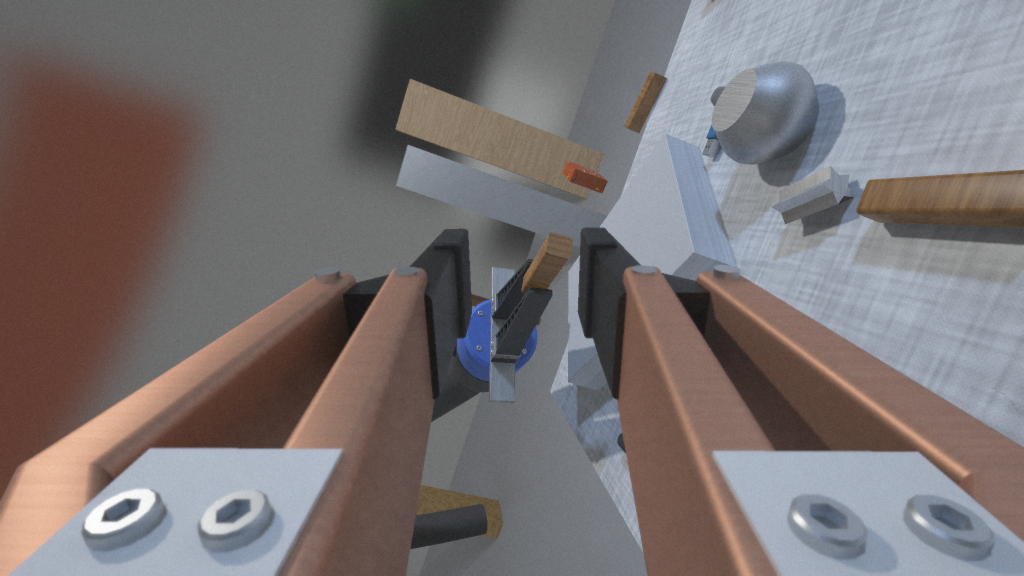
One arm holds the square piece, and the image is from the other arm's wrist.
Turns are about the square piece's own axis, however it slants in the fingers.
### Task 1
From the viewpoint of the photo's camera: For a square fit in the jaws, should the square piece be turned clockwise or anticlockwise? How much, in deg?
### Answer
anticlockwise, 10°

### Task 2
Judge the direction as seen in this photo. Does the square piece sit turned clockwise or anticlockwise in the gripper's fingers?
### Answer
clockwise

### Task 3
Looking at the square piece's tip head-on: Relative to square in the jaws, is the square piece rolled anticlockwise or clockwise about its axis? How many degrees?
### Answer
clockwise, 10°

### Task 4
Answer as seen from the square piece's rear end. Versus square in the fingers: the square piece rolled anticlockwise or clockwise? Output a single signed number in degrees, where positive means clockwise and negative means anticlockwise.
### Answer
-10
